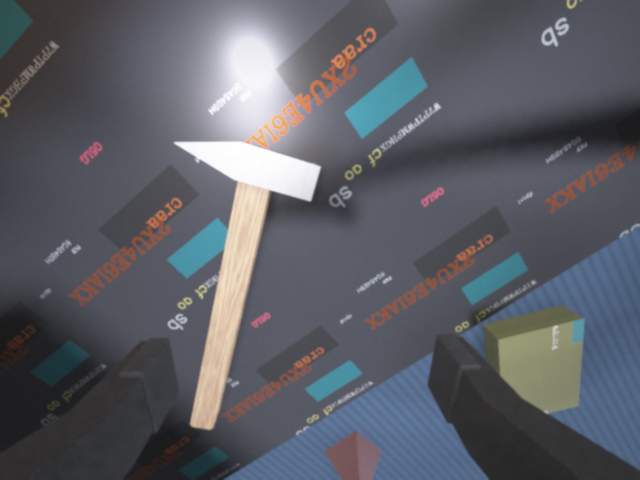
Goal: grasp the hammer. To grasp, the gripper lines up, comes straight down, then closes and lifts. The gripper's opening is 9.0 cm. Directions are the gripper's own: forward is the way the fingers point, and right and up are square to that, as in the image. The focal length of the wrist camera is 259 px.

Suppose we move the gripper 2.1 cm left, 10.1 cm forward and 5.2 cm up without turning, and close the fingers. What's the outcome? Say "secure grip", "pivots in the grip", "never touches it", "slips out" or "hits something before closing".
secure grip

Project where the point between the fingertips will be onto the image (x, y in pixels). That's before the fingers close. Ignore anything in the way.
(275, 182)

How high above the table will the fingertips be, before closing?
1.1 cm
